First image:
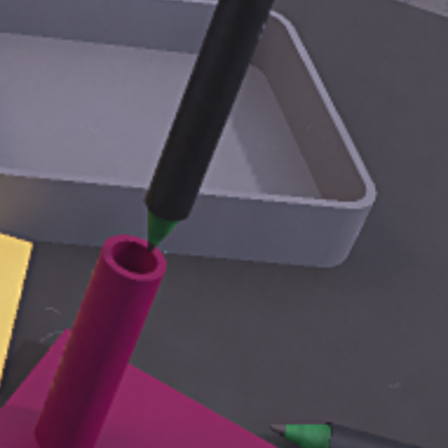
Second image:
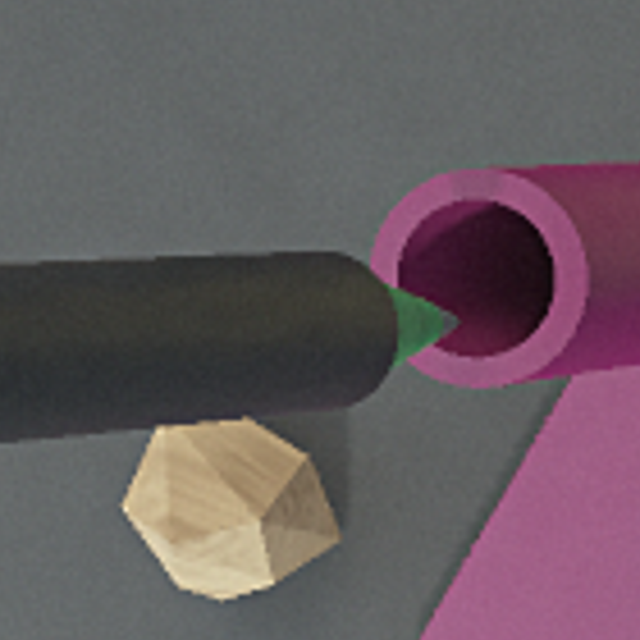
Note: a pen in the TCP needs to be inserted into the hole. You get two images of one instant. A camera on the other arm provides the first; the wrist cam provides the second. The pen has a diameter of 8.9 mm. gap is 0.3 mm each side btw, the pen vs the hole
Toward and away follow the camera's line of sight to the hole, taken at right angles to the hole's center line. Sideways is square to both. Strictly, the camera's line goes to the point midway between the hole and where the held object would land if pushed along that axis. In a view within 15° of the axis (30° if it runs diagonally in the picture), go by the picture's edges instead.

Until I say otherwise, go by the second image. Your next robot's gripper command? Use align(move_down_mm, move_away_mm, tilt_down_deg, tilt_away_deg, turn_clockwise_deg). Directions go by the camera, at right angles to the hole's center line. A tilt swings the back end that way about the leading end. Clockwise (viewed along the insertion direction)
align(-2.4, -0.4, 1, -2, 0)
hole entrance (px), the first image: (134, 257)
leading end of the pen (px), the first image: (149, 251)
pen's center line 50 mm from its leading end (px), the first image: (227, 51)
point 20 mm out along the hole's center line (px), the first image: (164, 179)
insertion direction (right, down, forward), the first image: [-0.18, 0.80, 0.57]
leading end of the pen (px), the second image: (451, 321)
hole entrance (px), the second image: (474, 278)
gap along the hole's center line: 2 mm
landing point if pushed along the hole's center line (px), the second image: (472, 319)
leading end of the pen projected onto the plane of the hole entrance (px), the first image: (146, 259)

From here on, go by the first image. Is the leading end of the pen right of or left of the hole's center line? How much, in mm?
right, 2 mm

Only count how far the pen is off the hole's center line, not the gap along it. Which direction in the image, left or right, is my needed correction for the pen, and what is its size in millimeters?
Left, 2 mm
